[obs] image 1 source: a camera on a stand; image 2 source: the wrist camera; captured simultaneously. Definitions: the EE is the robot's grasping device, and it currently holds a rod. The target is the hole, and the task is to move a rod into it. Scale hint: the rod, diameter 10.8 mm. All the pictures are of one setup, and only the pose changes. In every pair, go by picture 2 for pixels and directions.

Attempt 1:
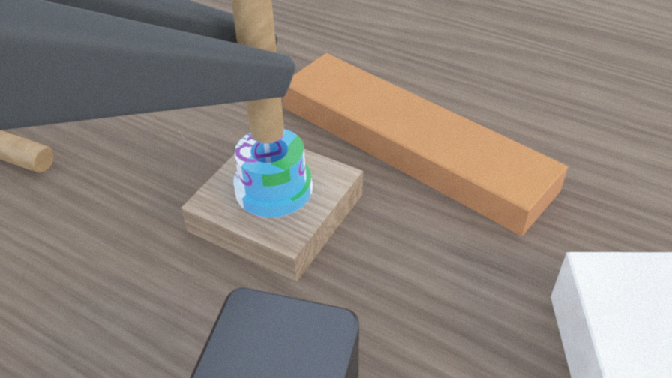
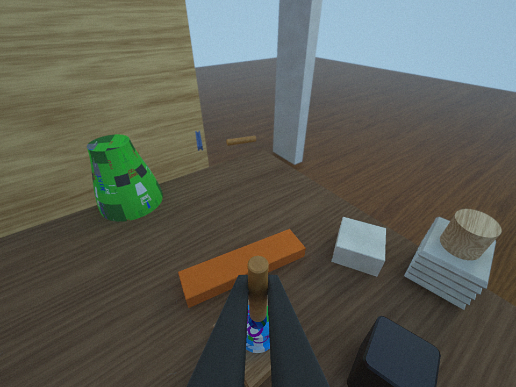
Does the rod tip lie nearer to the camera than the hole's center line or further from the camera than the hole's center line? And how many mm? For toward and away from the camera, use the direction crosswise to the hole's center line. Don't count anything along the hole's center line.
0.0 mm

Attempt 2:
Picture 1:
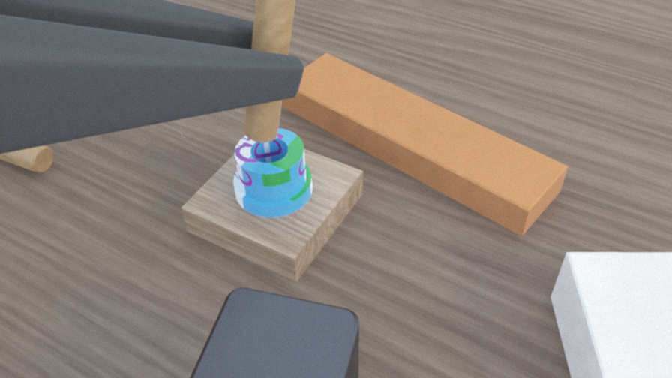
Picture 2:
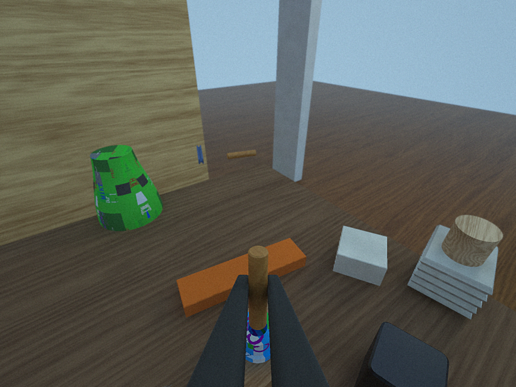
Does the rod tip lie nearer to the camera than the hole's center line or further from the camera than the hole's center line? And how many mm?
2.2 mm nearer

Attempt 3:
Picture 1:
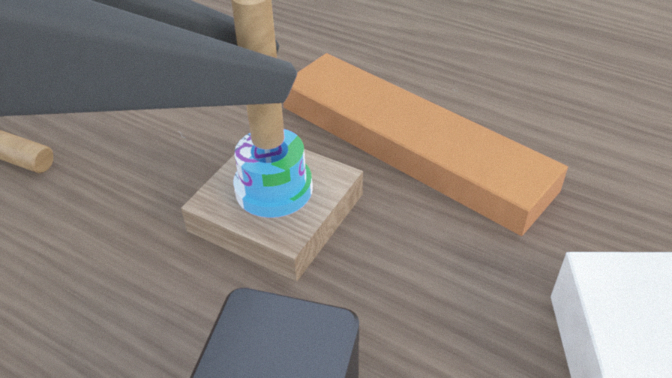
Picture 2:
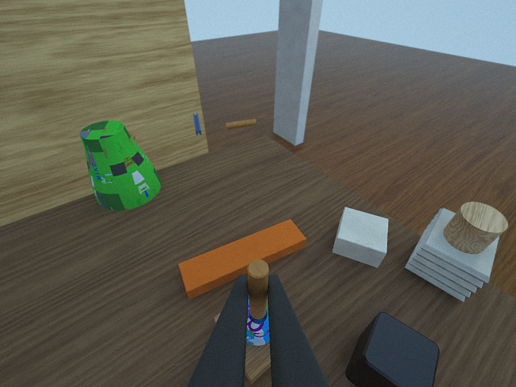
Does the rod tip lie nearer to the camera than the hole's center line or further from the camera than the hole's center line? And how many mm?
0.0 mm

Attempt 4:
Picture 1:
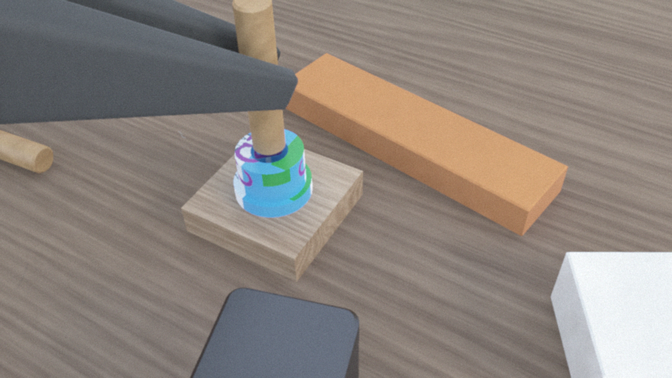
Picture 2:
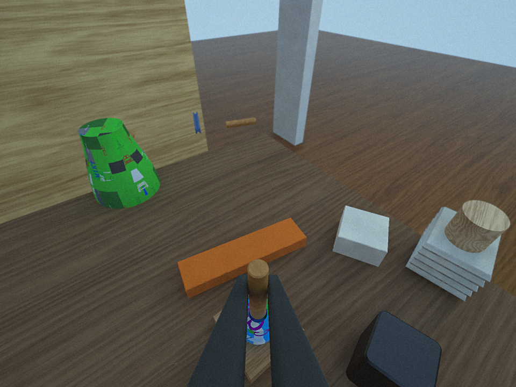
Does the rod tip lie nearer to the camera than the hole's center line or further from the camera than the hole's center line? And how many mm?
0.2 mm further
